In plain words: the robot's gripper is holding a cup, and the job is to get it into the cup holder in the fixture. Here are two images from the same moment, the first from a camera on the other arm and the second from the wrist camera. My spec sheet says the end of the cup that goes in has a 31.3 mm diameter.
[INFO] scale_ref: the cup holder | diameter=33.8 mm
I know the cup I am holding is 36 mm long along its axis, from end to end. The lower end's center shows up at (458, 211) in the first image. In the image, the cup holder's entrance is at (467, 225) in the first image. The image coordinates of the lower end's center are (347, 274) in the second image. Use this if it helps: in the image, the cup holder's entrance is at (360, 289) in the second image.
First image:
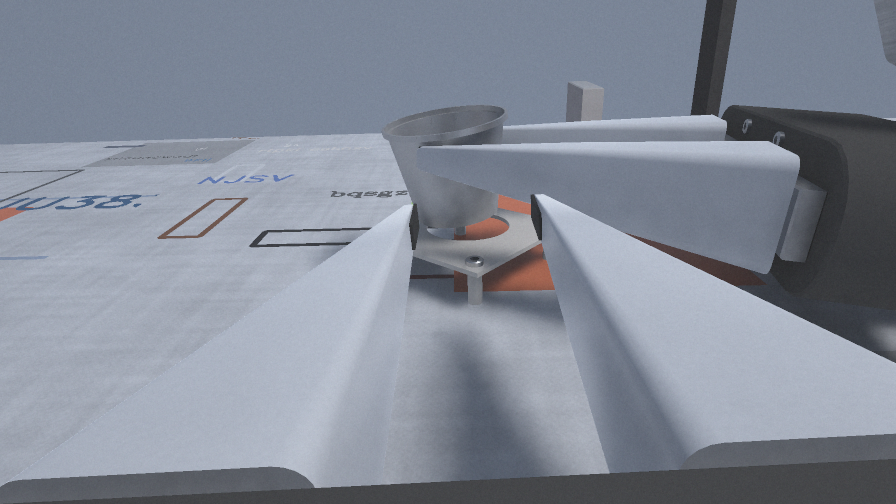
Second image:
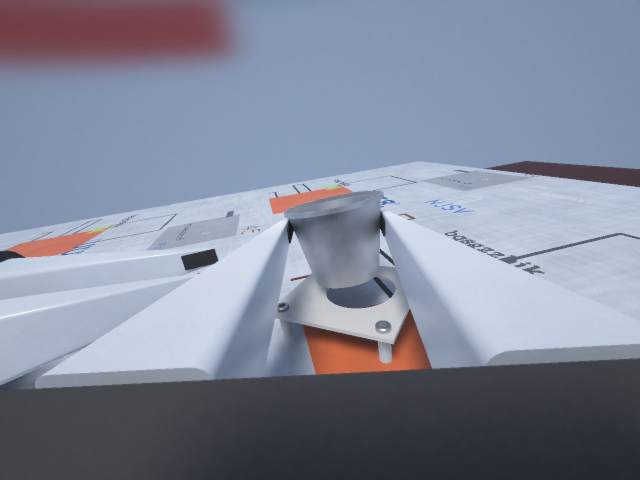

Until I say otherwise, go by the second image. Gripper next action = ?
Swing the cup's back end 4.2° right and 5.8° closer to the camera, pivoting on its lower end. Shift the cup 5.3 mm right and 2.5 mm closer to the camera. Then guide it straight in.
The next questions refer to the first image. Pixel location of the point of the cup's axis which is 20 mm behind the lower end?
(450, 162)
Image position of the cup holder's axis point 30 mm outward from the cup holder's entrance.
(466, 151)
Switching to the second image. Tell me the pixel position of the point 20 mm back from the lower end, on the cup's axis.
(339, 235)
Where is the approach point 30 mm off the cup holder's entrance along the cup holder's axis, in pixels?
(353, 231)
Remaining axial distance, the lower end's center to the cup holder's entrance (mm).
7.3 mm
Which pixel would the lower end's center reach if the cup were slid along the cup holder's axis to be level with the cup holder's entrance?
(348, 287)
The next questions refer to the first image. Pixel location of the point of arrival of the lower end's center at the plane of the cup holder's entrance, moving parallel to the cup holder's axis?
(458, 229)
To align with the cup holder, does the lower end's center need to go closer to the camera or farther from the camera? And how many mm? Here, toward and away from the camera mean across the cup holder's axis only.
4.5 mm farther
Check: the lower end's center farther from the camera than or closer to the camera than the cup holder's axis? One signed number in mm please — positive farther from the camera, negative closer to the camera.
-4.5
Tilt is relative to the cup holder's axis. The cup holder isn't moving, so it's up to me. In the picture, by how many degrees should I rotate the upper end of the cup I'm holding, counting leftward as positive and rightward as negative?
-6.6°
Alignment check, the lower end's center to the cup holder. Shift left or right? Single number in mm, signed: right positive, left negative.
3.8
